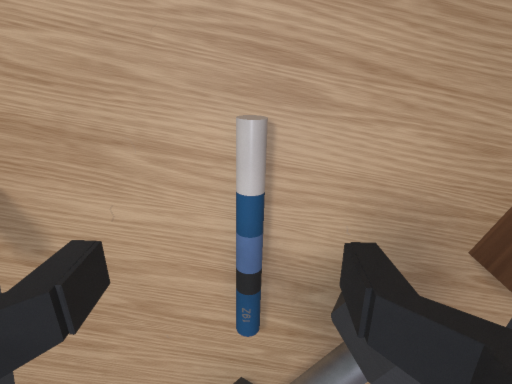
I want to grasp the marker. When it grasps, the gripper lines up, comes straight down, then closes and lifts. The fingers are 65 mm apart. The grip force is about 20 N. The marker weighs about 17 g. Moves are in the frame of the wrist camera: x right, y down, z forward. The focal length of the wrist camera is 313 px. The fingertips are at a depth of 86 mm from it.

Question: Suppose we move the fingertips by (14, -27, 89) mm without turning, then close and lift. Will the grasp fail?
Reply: No

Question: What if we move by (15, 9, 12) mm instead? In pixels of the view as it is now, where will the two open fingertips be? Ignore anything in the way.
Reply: (172, 281) and (380, 283)

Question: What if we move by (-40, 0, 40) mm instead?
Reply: (54, 240) and (214, 241)

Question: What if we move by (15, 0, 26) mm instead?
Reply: (182, 246) and (364, 247)
